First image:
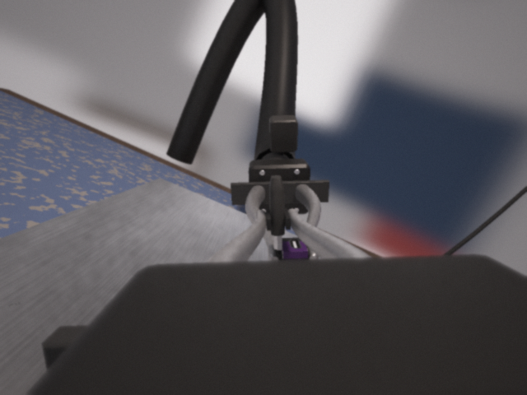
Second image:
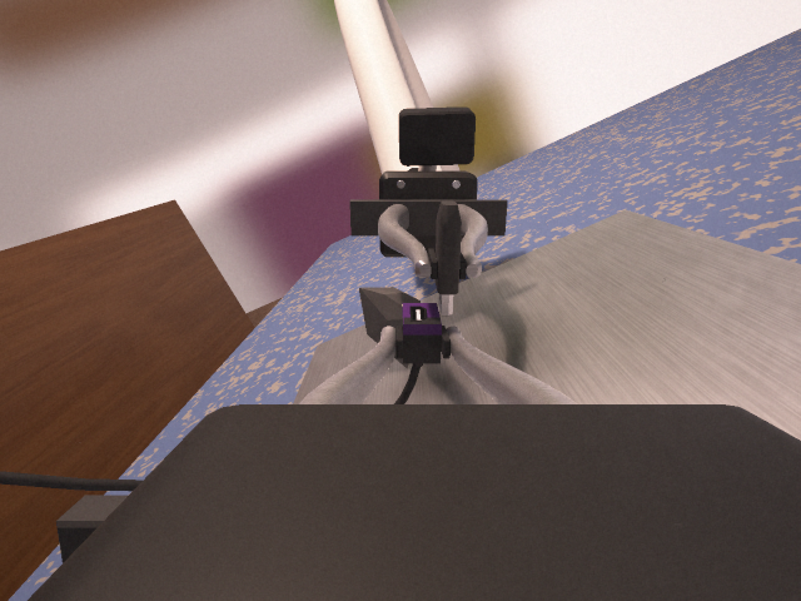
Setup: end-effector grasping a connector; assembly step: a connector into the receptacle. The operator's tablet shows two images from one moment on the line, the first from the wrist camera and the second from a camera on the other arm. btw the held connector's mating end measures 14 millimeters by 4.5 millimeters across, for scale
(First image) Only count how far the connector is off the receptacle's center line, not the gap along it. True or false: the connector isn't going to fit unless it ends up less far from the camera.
False

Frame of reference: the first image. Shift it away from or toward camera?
Away

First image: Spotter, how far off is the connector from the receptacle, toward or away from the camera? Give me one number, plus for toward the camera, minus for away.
+4.1 mm

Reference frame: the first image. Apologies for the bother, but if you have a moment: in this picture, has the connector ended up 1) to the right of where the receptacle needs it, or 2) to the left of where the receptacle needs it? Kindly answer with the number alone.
2

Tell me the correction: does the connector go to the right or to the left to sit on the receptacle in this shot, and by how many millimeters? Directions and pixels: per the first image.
To the right, 10.4 millimeters

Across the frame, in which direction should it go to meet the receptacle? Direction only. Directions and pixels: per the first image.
right
